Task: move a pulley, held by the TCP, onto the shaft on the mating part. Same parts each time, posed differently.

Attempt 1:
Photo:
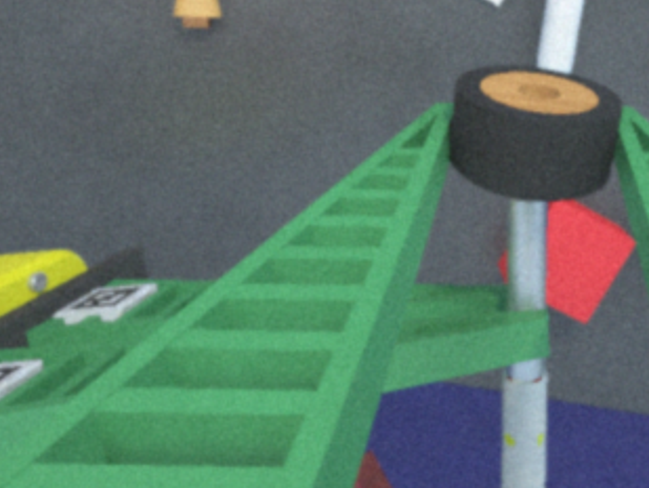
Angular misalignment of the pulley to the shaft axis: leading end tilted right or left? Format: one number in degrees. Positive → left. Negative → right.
7
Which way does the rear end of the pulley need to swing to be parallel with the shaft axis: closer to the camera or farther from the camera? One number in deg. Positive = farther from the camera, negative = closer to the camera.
13

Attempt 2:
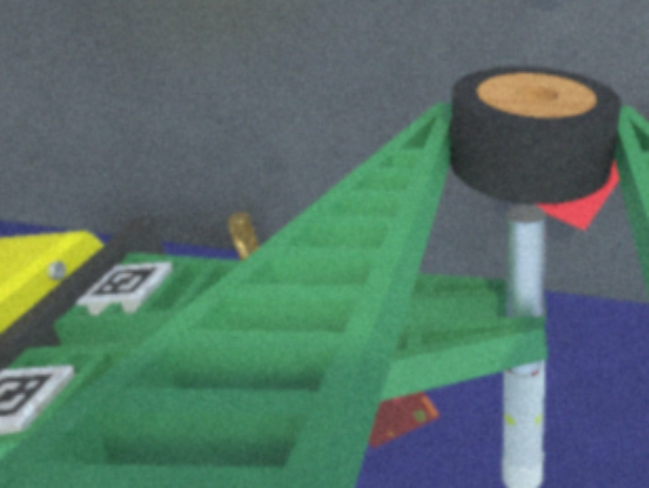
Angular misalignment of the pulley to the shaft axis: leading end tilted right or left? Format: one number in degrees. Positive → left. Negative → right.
4
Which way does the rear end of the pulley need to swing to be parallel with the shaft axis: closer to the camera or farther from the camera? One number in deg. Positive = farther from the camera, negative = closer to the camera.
3

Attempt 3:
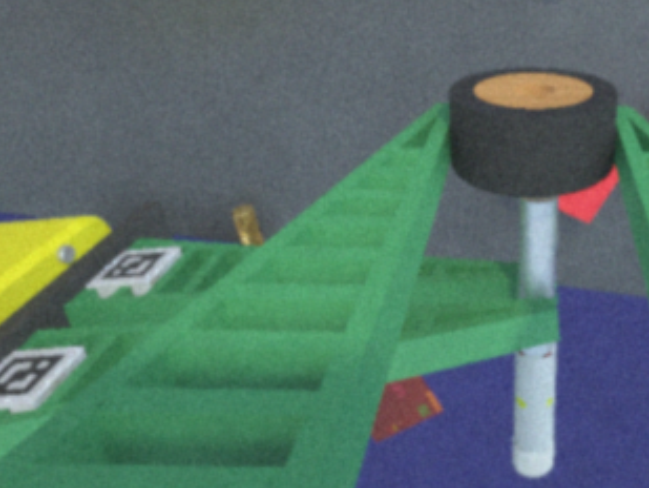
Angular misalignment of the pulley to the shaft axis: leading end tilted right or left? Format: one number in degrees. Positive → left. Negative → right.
0
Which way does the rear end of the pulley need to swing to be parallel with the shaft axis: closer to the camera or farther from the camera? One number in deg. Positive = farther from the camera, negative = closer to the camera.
-1

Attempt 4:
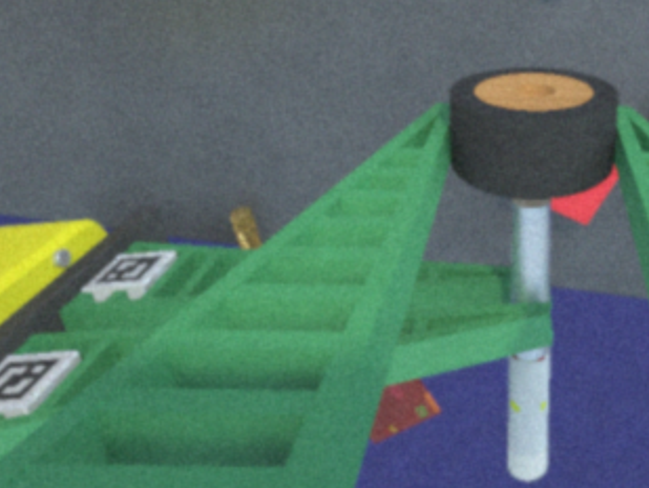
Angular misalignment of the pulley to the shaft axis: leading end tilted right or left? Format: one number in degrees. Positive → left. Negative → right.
0
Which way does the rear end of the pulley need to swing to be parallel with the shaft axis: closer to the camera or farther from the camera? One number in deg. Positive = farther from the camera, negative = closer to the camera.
0

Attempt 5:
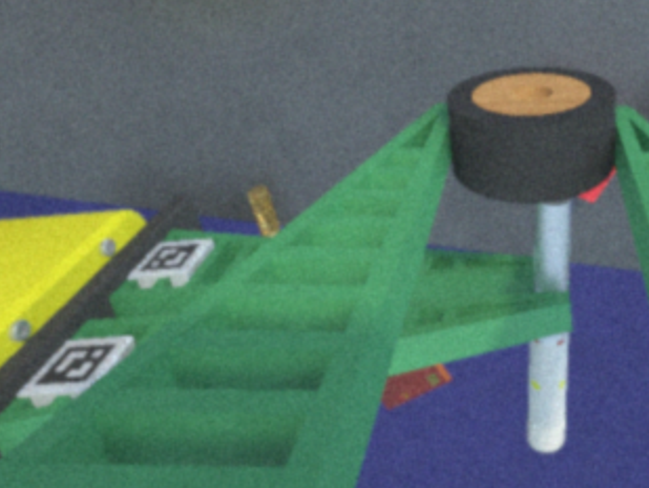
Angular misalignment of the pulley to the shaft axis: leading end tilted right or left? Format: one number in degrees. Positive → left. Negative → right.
-3
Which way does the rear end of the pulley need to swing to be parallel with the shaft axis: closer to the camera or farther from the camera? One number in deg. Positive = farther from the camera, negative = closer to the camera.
-1

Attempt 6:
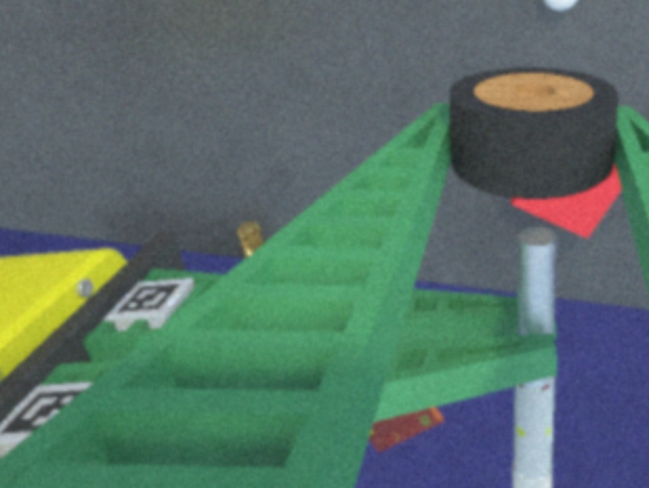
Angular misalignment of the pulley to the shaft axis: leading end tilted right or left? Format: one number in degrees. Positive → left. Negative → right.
0
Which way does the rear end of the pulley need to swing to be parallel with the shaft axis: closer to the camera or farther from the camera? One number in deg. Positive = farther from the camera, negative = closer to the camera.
0

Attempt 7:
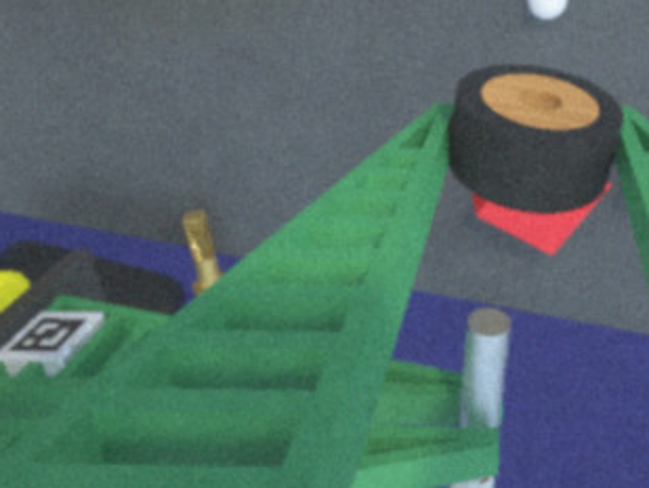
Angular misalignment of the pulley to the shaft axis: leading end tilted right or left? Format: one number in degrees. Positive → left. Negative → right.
3
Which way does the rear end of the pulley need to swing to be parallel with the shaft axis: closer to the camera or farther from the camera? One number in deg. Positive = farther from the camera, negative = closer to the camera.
5
